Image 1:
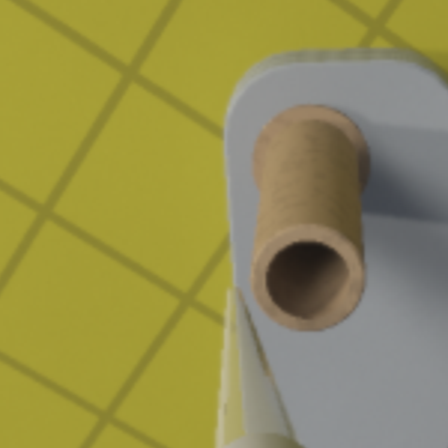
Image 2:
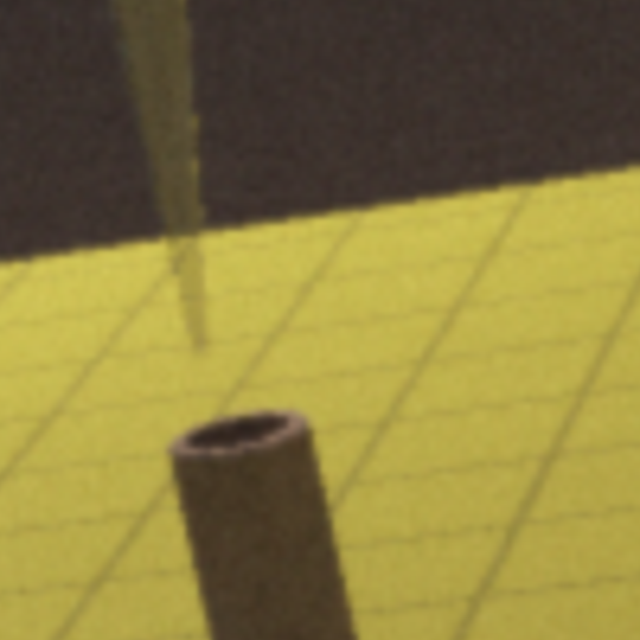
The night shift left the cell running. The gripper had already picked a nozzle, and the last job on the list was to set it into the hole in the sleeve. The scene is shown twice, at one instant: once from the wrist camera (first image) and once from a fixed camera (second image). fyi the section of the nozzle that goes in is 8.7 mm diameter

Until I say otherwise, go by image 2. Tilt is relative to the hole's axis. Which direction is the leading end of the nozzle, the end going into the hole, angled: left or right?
left
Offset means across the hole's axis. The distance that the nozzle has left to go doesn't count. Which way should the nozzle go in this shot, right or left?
It should go right.
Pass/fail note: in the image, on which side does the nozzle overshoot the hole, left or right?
Left
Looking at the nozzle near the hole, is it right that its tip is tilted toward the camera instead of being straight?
No
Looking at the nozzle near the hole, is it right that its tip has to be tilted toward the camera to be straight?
Yes
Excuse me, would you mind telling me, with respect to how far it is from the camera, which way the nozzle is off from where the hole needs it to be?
Too far from the camera
